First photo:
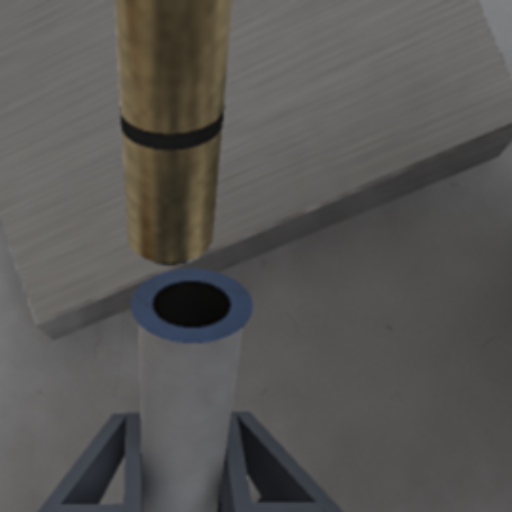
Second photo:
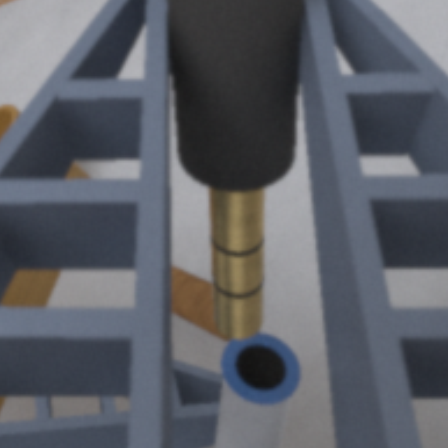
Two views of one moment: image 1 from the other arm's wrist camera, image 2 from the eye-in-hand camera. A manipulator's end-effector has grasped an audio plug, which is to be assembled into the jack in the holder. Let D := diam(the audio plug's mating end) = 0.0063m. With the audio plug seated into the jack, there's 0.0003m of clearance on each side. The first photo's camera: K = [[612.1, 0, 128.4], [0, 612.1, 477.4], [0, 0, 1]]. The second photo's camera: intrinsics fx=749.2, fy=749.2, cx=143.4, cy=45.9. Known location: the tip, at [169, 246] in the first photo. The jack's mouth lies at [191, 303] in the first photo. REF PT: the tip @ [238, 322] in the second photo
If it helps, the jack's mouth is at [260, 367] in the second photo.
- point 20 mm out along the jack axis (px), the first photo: [206, 30]
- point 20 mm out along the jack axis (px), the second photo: [277, 267]
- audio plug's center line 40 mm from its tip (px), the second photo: [234, 75]
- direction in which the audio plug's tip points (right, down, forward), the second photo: [0.08, 0.82, 0.56]
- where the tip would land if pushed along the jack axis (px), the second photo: [233, 356]
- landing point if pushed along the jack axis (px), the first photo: [168, 326]
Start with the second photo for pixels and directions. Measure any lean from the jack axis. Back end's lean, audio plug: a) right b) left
b
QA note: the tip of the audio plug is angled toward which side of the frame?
Right
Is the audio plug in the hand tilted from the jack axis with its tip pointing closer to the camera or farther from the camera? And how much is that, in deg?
farther, 2°
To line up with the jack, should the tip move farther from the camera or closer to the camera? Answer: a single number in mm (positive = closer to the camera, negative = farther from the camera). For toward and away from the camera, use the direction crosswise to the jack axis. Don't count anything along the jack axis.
0.7
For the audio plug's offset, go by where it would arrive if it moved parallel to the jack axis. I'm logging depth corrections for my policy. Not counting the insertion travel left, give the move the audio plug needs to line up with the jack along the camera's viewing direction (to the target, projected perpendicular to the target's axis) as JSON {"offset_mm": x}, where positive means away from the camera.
{"offset_mm": -0.7}
